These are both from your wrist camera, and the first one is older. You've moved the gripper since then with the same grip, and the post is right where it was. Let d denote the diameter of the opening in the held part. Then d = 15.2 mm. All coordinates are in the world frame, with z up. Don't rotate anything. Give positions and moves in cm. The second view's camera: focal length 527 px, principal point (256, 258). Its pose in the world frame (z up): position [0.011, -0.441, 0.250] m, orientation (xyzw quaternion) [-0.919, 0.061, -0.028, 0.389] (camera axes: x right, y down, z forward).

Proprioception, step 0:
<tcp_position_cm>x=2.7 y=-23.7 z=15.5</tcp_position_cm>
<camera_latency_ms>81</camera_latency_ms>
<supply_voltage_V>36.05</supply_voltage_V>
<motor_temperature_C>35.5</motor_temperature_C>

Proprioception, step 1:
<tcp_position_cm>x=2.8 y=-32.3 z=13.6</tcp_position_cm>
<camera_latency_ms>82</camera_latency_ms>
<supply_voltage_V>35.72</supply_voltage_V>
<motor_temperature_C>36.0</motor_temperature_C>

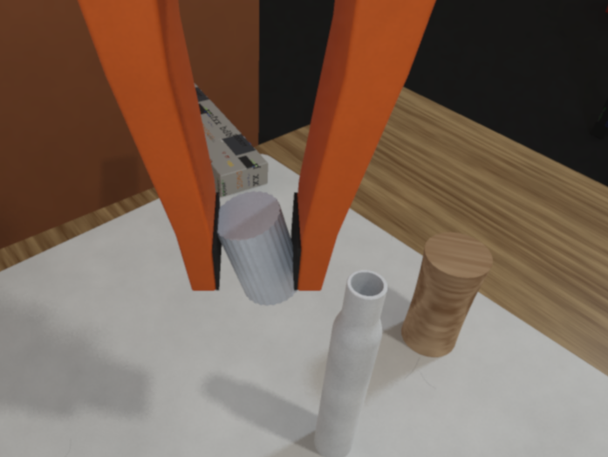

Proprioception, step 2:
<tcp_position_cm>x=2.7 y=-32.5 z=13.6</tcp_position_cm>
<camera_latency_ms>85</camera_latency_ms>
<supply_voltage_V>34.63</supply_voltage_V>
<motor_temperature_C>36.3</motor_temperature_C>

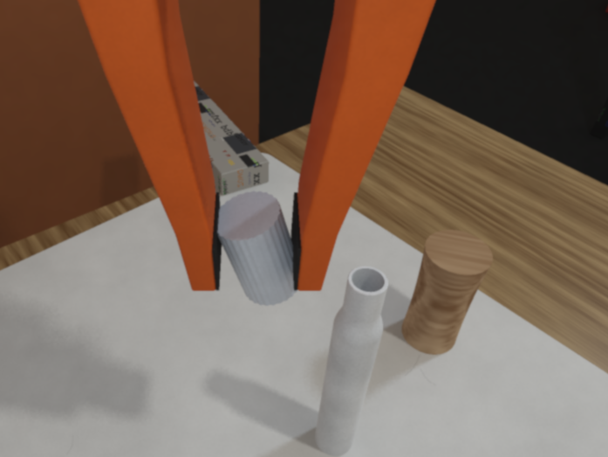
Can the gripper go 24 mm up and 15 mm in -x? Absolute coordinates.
x=1.2 y=-32.5 z=16.0
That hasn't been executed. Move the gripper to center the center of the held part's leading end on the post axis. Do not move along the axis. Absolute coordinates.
x=6.2 y=-32.1 z=13.6
